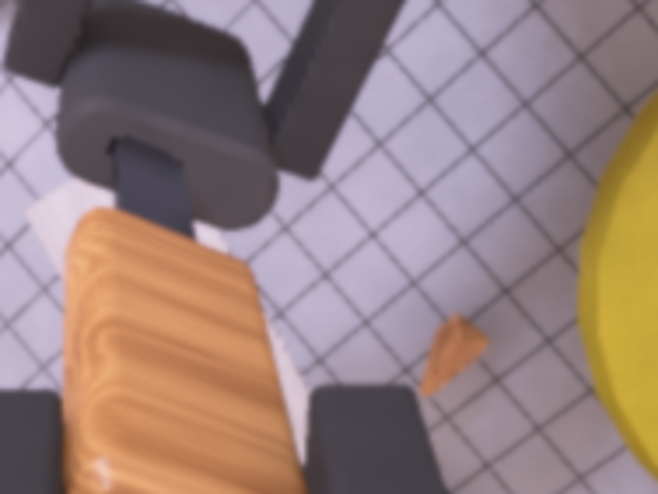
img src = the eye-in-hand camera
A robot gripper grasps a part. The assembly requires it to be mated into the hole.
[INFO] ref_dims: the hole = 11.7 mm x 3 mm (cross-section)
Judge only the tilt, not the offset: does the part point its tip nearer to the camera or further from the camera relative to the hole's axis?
Further

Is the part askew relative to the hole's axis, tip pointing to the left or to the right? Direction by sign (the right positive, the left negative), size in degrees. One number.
-1

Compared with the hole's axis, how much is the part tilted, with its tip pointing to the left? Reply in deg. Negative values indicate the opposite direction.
1

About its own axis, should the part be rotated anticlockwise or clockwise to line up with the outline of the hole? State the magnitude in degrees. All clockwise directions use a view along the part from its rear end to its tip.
Anticlockwise, 3°

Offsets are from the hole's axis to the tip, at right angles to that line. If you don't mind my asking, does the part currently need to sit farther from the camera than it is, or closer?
farther

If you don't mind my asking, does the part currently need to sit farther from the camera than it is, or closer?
farther
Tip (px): [146, 146]
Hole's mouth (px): [144, 158]
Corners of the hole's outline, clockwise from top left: [111, 136], [184, 162], [177, 179], [104, 153]
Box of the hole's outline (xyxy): [104, 136, 184, 179]
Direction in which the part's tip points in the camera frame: [0.01, -0.50, 0.87]
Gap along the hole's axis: 3.3 mm
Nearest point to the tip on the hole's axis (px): [145, 167]
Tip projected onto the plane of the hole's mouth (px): [145, 138]
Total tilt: 3°
